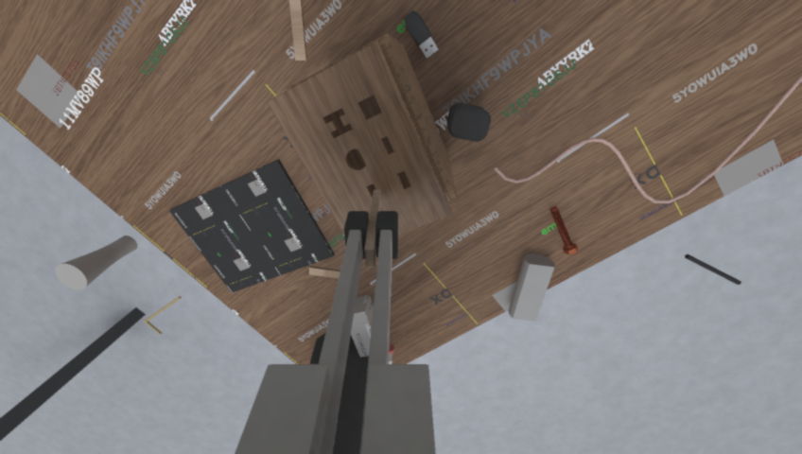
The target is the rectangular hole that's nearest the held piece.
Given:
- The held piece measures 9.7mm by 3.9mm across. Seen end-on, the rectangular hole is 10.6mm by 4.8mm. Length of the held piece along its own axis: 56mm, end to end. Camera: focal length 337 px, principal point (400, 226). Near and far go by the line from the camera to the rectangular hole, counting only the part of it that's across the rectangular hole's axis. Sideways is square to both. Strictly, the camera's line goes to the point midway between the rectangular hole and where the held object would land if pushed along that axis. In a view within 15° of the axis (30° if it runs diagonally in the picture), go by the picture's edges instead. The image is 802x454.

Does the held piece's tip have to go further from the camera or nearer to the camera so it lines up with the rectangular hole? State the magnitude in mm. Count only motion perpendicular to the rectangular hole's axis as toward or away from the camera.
1.7 mm further

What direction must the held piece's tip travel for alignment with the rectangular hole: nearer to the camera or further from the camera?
further

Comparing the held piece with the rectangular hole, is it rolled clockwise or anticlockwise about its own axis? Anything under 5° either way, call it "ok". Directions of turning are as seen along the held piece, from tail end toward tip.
clockwise

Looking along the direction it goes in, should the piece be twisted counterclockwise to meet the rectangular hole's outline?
Yes.

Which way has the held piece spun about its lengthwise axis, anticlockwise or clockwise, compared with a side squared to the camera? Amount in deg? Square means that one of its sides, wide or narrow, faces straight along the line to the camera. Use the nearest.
9° anticlockwise

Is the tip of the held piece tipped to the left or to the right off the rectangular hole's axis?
left

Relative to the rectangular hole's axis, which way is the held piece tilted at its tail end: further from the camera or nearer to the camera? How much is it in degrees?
5° further

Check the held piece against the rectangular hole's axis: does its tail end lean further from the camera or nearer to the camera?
further
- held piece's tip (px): (377, 197)
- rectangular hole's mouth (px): (373, 193)
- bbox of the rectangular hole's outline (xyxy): [366, 183, 381, 202]
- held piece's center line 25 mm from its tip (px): (374, 220)
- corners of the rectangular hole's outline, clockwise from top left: (366, 186), (373, 183), (381, 199), (374, 202)
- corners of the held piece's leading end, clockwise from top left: (373, 189), (380, 189), (381, 204), (374, 204)
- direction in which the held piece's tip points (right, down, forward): [0.00, -0.54, 0.84]
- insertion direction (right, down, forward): [0.08, -0.43, 0.90]
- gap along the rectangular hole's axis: 7.5 mm
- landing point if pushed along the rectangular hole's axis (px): (379, 192)
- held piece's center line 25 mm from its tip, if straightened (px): (370, 214)
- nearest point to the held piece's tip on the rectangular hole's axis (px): (371, 197)
